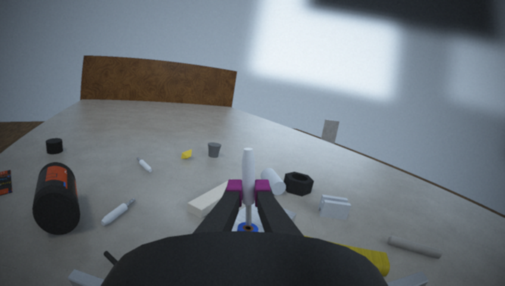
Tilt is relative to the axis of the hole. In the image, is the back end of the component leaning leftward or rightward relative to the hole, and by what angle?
Leftward, 9°
